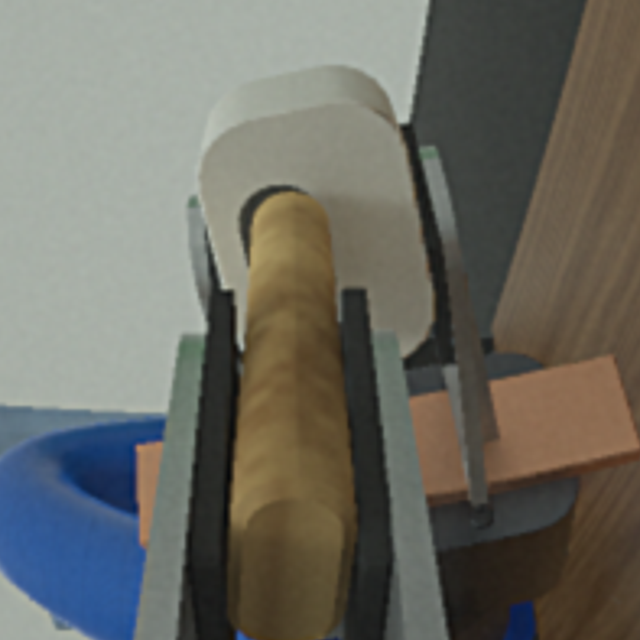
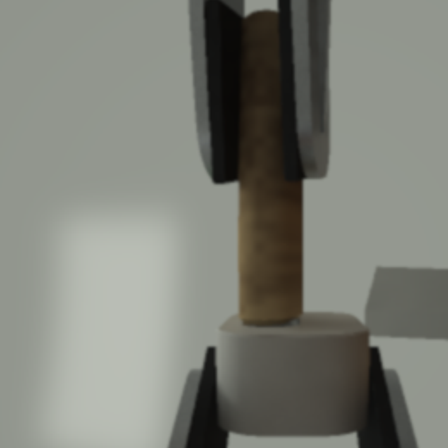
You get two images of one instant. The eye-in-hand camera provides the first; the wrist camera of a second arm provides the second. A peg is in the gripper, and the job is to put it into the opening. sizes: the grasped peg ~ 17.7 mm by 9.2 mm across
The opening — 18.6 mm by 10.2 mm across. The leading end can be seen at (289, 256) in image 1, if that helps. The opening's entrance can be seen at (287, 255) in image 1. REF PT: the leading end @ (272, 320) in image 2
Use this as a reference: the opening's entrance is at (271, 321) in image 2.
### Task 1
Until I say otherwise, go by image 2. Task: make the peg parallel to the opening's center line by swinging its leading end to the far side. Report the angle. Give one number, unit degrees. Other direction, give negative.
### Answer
0
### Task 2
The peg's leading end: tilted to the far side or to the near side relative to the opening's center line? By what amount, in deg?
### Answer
0 deg
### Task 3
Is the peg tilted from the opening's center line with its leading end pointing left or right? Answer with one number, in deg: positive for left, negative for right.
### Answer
0
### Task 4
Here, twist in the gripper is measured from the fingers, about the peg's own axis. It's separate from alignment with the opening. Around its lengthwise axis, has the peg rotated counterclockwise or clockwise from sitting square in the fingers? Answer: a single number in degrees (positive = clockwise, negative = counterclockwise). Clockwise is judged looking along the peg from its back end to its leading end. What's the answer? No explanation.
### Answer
4
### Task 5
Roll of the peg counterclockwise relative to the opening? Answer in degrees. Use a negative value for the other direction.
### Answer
-16
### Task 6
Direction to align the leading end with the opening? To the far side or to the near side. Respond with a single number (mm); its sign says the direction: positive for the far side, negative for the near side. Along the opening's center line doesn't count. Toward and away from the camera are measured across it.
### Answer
0.1
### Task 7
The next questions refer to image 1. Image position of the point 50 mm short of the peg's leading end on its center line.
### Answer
(289, 526)
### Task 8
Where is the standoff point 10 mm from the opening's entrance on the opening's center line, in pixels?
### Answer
(287, 292)
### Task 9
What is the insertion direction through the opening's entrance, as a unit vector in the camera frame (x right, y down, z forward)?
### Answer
[0.02, -0.35, 0.94]
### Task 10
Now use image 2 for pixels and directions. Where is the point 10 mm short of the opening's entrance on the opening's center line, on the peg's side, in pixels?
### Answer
(271, 266)
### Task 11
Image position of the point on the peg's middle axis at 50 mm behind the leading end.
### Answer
(272, 55)
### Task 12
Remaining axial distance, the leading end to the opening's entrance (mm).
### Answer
0.2 mm
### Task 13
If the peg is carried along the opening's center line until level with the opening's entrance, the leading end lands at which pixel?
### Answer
(272, 321)
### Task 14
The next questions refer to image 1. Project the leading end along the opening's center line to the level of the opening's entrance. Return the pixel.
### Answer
(289, 255)
